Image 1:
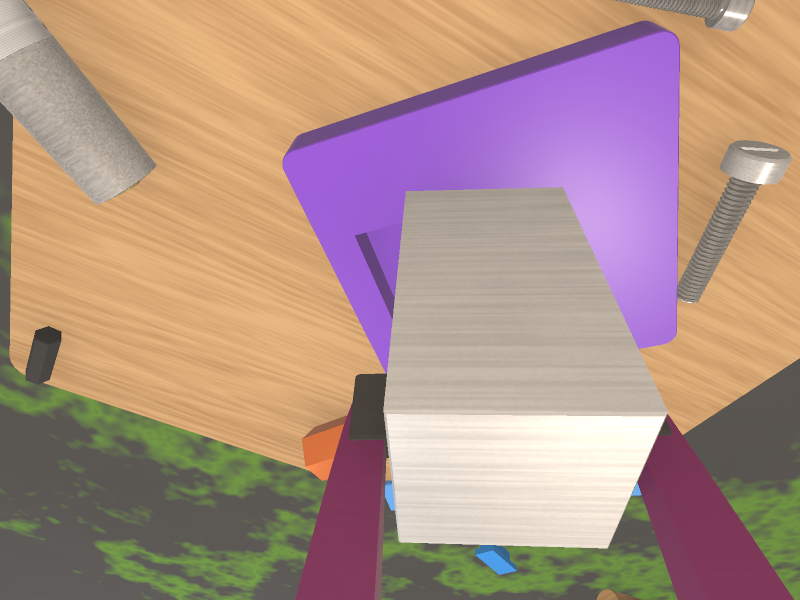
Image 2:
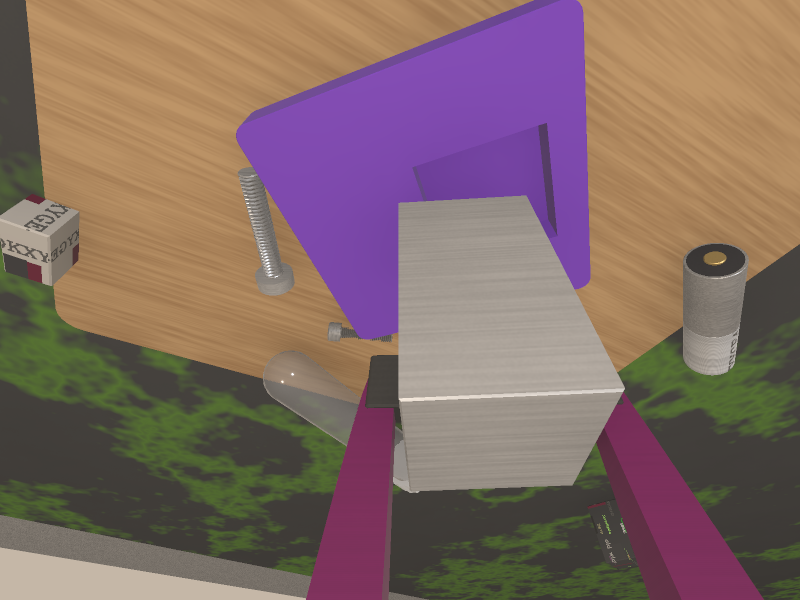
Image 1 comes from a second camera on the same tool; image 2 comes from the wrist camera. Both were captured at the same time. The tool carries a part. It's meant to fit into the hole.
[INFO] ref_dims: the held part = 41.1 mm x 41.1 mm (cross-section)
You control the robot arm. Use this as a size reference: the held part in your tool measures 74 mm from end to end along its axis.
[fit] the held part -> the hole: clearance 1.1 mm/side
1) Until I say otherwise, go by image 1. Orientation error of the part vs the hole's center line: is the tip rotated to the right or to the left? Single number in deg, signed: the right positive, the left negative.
0
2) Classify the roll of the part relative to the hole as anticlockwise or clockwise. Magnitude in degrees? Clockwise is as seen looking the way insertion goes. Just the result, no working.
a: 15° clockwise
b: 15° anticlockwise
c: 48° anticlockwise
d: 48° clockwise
a
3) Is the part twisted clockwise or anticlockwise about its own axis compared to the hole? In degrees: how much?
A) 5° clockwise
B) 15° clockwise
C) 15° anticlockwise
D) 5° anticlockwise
B
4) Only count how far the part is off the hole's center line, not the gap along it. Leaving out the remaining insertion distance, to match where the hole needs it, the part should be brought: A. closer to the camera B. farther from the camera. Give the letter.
B
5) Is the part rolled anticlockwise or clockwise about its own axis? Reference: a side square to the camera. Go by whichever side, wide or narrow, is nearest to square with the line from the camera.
clockwise
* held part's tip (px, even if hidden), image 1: (479, 253)
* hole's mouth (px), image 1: (441, 274)
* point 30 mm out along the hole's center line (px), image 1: (442, 337)
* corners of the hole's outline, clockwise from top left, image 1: (354, 235), (493, 198), (520, 309), (399, 335)
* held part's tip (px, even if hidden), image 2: (459, 250)
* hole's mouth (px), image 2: (489, 204)
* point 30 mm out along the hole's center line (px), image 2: (507, 254)
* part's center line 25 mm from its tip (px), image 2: (469, 297)
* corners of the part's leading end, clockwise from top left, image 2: (400, 203), (524, 196), (509, 290), (406, 295)
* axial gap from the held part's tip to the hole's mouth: 8.5 mm
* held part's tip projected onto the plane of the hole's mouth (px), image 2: (457, 237)
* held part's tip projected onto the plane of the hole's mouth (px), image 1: (477, 238)
